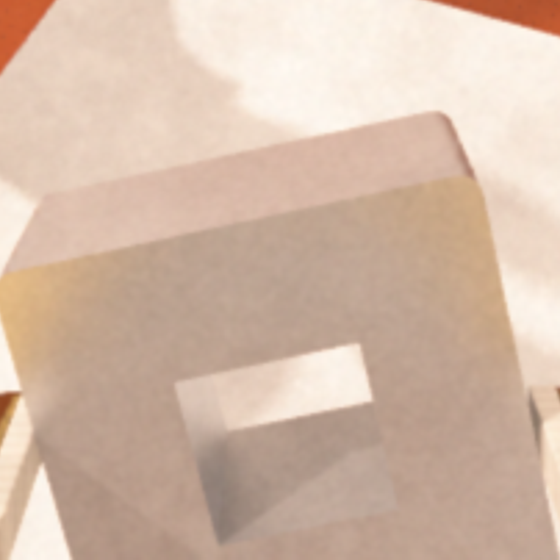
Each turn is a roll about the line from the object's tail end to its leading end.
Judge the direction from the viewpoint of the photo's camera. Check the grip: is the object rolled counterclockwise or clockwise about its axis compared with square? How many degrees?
12° counterclockwise

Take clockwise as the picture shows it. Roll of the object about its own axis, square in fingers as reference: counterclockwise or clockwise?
Counterclockwise

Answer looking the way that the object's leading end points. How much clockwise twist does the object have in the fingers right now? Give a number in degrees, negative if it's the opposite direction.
-12
